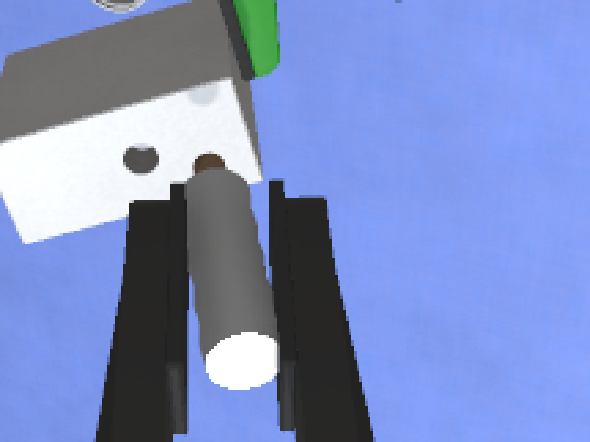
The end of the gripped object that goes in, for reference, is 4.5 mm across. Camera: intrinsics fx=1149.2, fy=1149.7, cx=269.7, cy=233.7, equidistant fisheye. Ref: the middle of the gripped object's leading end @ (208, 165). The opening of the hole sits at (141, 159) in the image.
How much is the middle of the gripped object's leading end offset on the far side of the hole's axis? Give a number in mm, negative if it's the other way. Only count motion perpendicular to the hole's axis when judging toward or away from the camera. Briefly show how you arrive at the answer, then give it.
Leading end at (208, 165), hole at (141, 159)
Gap along the axis ≈ 6.8 mm
Pushed straight in, it lands at (207, 141)
Its miss has a component of 17.7 px to the near side
Scale that way ≈ 6.15 px/mm
Offset = 17.7 / 6.15 = 2.9 mm
Answer: -2.9
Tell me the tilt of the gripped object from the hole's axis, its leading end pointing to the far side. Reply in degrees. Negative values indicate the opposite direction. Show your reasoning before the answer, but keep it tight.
If it were straight, the gripped object would be seen about 30° from end-on
It's seen about 36° from end-on
Its tail end leans 36 - 30 = 6° to the far side, so its leading end points to the near side
Answer: -6
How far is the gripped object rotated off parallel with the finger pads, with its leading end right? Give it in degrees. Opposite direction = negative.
-6
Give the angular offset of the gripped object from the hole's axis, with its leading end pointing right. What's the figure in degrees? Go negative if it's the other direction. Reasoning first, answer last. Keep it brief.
Leading end at (208, 165)
30 mm back along its center line: (236, 316)
If it were straight, that would be at (216, 298)
The difference has a component of 20.4 px right
At about 8.69 px/mm, that's 20.4 / 8.69 = 2.3 mm
Its tail end leans asin(2.3 / 30) = 4° that way, so its leading end points left
Answer: -4
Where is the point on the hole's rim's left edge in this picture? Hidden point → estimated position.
(123, 159)
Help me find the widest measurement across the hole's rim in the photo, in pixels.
35
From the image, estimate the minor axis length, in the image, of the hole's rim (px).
30
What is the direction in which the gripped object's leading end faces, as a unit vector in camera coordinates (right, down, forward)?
[-0.15, -0.63, 0.76]
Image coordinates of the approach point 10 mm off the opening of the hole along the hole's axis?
(139, 196)
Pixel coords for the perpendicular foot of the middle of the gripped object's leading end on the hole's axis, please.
(140, 184)
